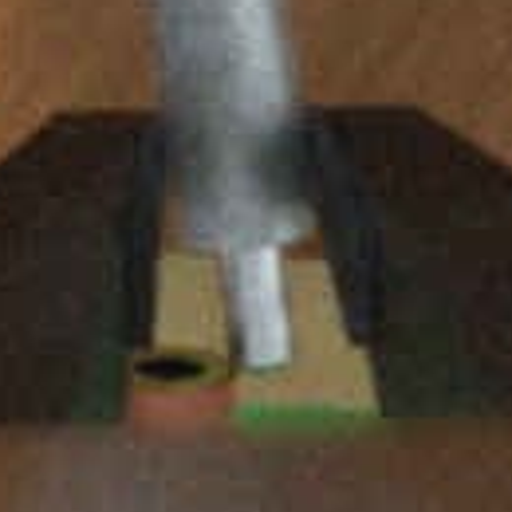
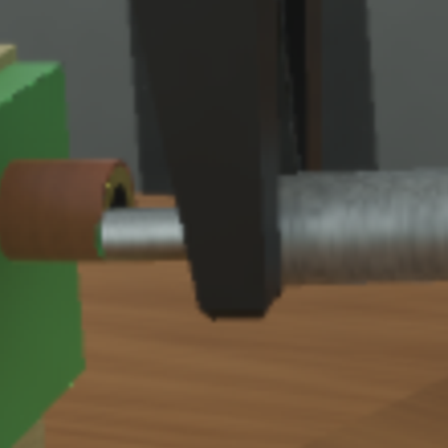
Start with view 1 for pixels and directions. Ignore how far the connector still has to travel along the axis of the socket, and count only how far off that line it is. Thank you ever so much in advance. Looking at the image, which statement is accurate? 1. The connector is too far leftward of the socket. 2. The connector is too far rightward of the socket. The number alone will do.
2

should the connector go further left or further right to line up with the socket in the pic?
further left

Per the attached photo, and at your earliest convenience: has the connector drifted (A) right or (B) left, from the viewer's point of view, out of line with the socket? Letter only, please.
A

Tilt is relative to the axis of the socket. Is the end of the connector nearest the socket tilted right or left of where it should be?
right
